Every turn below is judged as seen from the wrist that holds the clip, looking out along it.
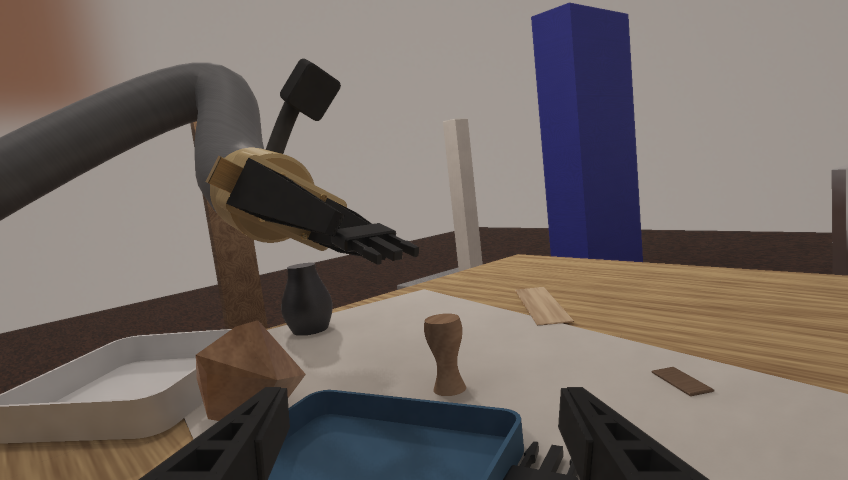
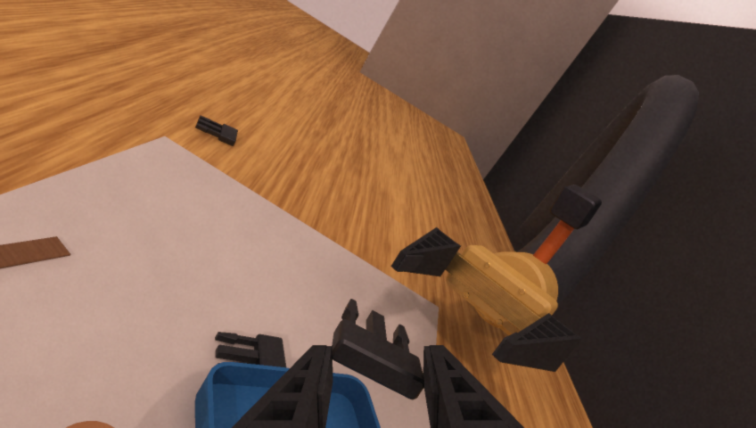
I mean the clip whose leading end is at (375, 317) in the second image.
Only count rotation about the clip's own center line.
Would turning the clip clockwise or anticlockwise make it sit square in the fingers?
Anticlockwise
